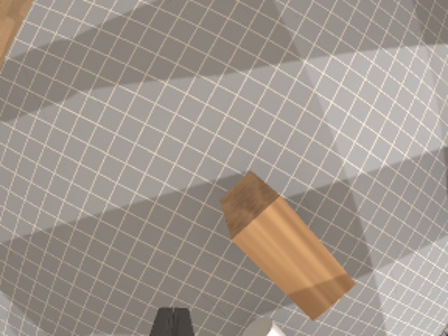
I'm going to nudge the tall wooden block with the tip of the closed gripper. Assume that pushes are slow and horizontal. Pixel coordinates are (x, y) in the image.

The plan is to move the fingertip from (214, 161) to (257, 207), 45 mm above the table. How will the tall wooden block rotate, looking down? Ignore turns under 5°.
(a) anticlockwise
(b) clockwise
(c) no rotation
c
